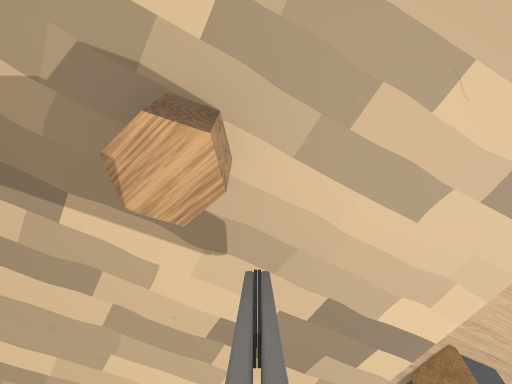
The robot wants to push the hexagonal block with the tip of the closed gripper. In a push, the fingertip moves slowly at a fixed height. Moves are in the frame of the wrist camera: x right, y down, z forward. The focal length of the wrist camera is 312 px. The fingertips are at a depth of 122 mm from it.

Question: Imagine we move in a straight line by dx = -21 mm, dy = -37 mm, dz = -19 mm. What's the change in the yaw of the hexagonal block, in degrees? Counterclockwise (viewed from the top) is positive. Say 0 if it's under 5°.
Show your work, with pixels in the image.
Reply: The push goes from (257, 286) to (193, 192).
In the image, it goes mostly up.
The center of mass is at (175, 157). Projected to the push's height, it's at (171, 162).
The push's line passes through the center of mass.
Pushing up, through the center of mass, slides it with almost no turn.
Answer: 0
